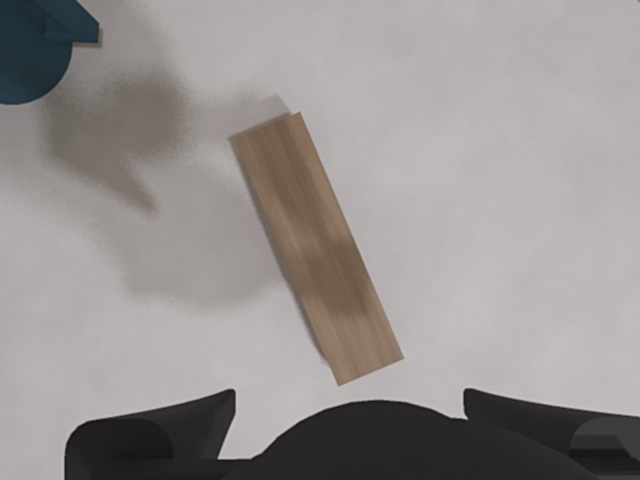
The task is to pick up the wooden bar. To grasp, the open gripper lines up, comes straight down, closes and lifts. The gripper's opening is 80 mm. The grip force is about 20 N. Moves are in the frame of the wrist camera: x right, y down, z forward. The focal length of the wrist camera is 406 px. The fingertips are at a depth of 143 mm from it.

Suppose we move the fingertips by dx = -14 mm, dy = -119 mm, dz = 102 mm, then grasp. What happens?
A finger hits the wooden bar on the way in.
